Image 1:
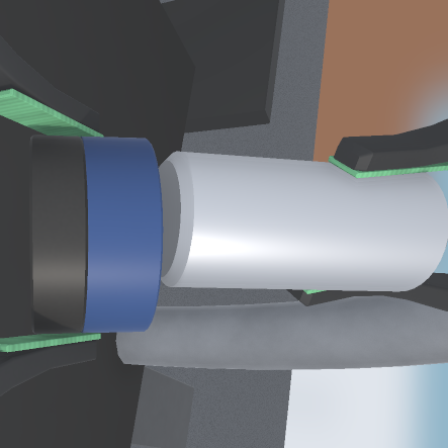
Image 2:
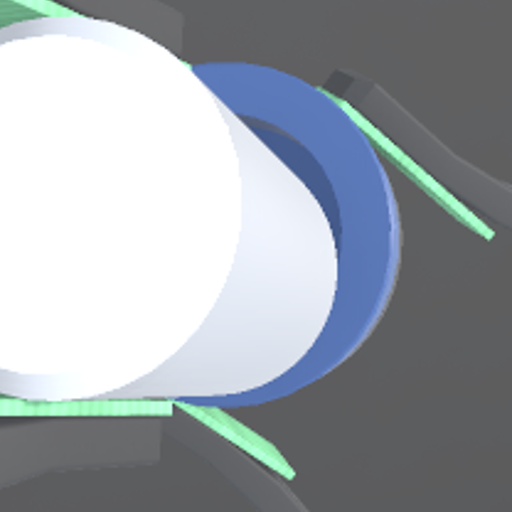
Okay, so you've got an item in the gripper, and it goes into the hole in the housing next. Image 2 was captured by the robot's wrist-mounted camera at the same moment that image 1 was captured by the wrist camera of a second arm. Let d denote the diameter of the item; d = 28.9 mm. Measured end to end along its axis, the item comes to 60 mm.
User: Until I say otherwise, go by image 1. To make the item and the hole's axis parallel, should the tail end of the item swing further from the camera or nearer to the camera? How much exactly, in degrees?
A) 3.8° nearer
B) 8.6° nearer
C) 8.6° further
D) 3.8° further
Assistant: A

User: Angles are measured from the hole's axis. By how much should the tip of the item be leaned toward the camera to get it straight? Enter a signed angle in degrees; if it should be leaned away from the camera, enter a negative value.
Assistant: -3.8°

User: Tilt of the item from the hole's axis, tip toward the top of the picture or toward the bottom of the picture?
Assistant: up

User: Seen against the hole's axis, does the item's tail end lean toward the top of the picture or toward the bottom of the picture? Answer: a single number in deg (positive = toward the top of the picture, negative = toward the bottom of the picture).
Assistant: -2.1

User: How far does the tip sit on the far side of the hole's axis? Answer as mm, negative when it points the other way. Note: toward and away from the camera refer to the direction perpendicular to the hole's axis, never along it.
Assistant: -2.8
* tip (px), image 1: (162, 219)
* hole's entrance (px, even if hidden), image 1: (142, 236)
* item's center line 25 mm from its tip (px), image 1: (269, 224)
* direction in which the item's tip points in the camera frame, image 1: [-0.98, -0.02, -0.20]
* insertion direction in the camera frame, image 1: [-0.99, 0.01, -0.14]
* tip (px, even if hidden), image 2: (217, 272)
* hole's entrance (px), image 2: (219, 235)
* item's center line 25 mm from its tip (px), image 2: (163, 251)
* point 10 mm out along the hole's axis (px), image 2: (204, 231)
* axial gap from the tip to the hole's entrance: 3.8 mm
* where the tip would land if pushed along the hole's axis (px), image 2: (222, 273)
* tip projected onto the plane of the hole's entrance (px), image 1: (145, 219)
